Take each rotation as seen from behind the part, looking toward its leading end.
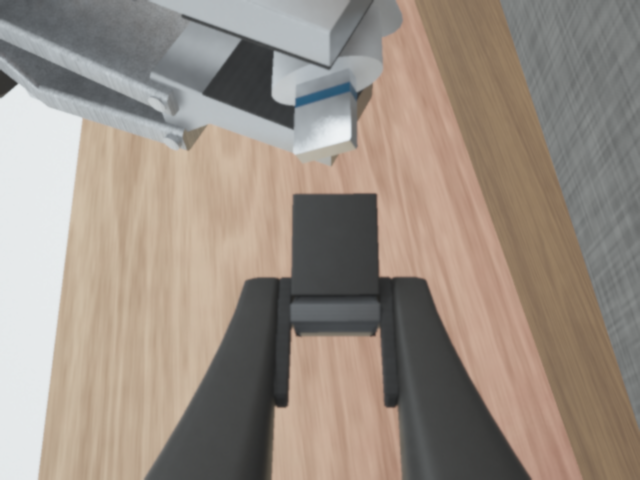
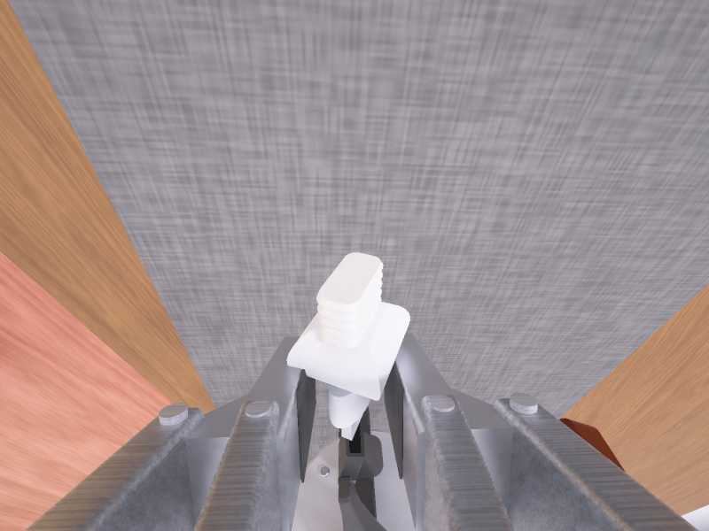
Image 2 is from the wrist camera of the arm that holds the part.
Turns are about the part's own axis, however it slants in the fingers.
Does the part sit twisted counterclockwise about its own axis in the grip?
no
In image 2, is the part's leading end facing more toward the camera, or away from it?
away
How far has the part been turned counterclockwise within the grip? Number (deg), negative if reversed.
-24.0
